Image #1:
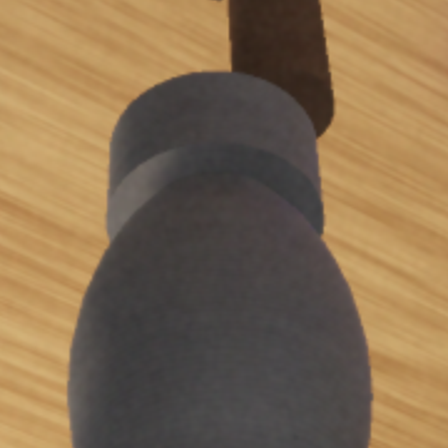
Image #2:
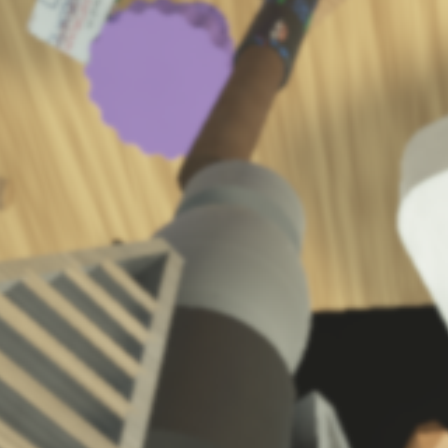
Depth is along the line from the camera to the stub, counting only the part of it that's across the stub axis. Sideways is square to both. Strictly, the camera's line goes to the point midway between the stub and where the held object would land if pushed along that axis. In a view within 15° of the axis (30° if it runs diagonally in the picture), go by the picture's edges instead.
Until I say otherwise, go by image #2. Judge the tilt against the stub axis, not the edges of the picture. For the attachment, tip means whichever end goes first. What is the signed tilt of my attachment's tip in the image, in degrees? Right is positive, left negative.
-2°
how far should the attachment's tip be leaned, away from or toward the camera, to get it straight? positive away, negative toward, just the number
-3°
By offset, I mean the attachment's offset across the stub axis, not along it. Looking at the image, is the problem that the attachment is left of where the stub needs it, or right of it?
It's right of it.
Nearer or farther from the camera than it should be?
farther
